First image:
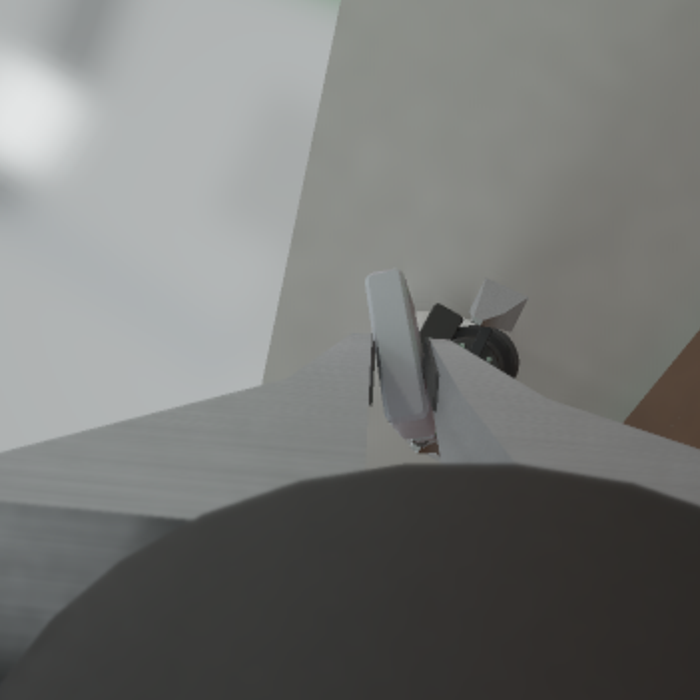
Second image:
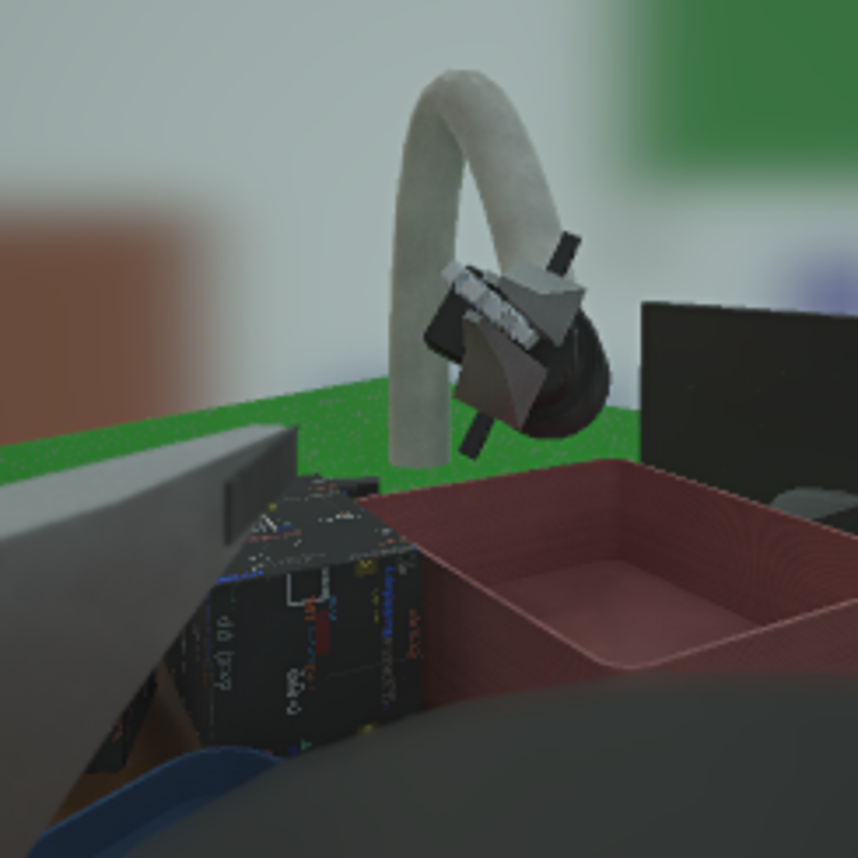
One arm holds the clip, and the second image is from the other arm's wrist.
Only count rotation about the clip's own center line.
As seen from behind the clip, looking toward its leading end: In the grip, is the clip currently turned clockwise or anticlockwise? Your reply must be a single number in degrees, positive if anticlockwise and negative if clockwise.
+11.3
